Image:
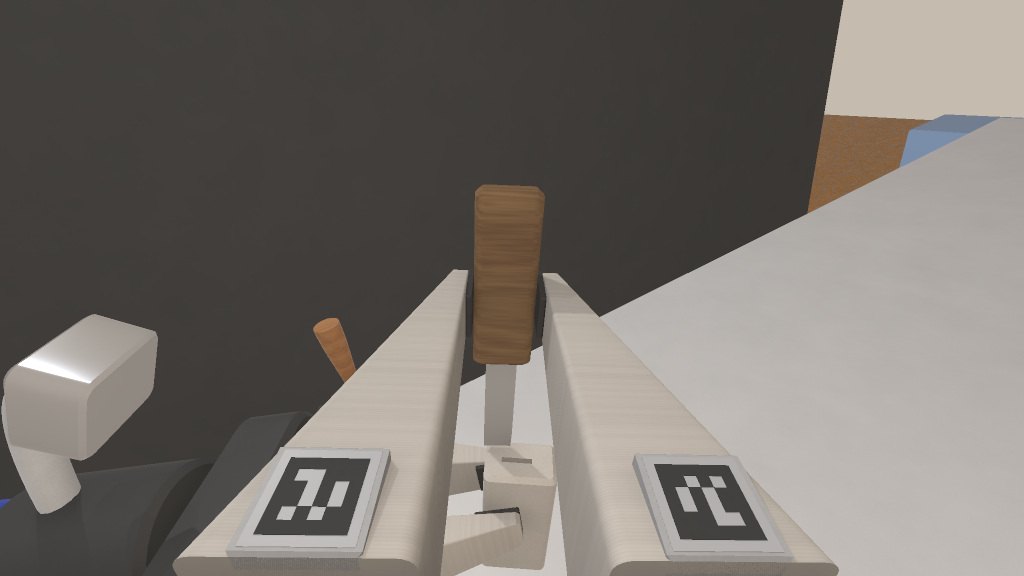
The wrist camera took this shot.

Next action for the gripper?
Turn the held scraper 3° clockwise, as seen from its rear end. Shift the held scraper 8.7 mm right and 6.4 mm closer to the camera. Then guide it straight in.
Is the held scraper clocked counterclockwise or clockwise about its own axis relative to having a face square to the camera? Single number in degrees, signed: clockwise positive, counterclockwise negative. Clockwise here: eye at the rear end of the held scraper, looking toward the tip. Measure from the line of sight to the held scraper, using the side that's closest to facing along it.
-2
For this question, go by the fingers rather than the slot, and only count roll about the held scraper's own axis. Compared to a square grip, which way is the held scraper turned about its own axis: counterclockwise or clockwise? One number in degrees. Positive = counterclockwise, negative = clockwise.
0
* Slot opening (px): (516, 460)
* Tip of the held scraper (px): (497, 444)
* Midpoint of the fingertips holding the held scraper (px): (504, 289)
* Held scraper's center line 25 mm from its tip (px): (499, 401)
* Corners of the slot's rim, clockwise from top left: (501, 457), (532, 459), (532, 463), (501, 461)
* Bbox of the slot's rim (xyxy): [501, 457, 532, 463]
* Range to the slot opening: 19.7 cm
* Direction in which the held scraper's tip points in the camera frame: [-0.05, 0.87, 0.49]
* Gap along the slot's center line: 1.0 mm
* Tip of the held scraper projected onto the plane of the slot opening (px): (497, 446)
